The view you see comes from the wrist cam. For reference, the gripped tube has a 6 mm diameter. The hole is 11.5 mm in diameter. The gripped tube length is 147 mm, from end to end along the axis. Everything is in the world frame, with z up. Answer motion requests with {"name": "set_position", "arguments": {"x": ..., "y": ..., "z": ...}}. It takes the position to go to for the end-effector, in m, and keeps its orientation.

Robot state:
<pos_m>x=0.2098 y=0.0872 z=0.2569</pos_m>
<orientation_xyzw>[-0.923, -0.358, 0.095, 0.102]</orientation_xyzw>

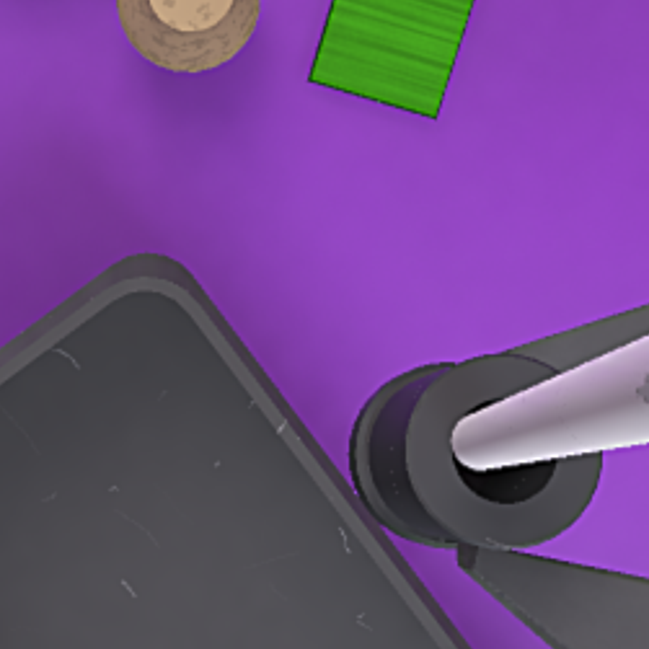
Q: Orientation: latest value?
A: [-0.923, -0.358, 0.095, 0.102]

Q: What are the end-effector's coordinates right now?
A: x=0.2098 y=0.0872 z=0.2569
